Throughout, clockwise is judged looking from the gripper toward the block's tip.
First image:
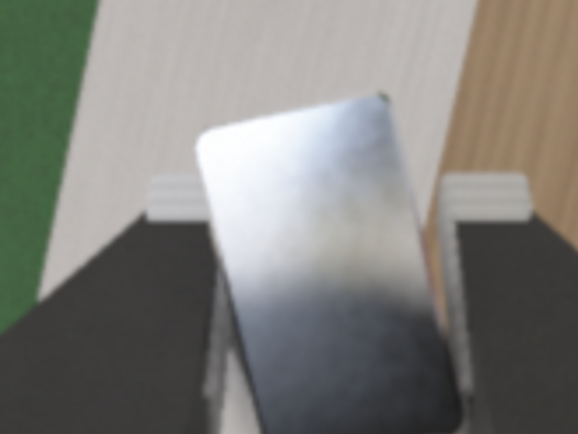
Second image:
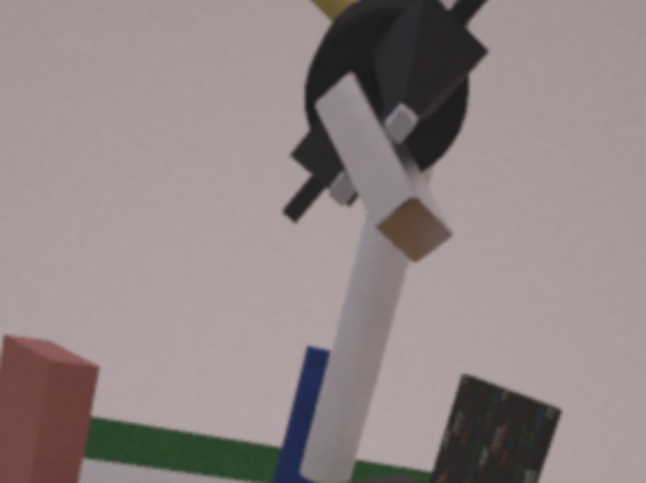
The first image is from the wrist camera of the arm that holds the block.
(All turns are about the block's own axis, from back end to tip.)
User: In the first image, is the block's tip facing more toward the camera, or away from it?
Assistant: away
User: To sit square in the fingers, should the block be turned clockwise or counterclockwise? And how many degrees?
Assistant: clockwise, 13 degrees
